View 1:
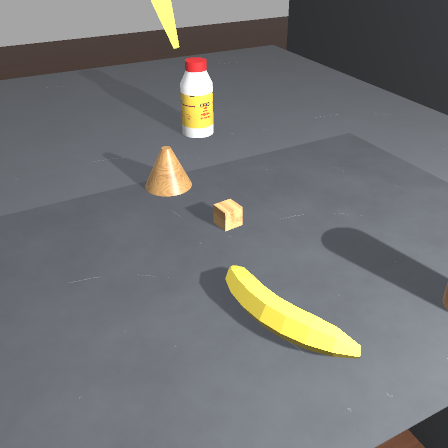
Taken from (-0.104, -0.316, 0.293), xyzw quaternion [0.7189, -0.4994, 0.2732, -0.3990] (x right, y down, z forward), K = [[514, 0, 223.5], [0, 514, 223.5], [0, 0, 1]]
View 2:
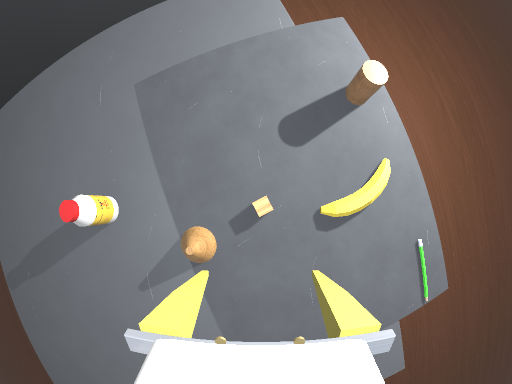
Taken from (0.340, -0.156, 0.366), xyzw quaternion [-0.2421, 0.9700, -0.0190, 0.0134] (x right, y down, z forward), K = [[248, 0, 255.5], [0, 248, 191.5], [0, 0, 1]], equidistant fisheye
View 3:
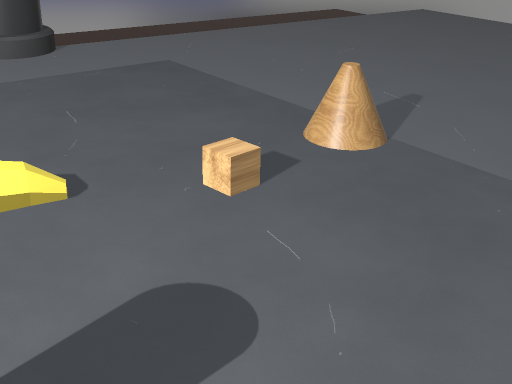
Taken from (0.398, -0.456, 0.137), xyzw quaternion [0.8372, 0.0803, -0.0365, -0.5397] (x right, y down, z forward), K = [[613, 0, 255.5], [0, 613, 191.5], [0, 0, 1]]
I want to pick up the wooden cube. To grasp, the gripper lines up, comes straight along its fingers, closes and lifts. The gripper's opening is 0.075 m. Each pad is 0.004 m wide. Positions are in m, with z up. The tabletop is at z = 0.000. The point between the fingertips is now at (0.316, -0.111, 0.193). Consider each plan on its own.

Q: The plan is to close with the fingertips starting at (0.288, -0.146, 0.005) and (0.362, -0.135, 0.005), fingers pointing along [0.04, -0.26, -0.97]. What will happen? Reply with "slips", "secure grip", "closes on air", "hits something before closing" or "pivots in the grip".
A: slips

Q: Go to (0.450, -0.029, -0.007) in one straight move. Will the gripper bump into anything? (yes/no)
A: yes

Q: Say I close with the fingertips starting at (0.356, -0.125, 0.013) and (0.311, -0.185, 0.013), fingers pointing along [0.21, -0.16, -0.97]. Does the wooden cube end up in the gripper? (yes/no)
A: yes

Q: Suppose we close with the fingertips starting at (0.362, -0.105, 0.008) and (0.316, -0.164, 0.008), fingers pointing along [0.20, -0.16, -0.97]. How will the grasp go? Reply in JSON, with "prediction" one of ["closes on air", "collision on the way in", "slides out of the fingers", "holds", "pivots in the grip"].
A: {"prediction": "slides out of the fingers"}

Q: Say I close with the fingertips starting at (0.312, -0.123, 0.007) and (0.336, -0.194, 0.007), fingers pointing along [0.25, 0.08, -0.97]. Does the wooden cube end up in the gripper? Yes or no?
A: No

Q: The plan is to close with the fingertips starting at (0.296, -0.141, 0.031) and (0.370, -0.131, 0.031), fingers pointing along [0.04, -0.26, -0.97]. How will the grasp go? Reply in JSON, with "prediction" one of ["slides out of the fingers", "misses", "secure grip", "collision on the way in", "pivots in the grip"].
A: {"prediction": "misses"}

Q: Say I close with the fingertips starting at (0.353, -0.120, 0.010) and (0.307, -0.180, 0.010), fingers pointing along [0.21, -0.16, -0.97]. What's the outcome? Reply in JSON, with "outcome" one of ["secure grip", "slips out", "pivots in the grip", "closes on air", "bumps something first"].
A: {"outcome": "secure grip"}

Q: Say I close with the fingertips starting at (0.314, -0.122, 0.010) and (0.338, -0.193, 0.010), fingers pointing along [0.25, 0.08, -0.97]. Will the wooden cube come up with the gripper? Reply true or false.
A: false
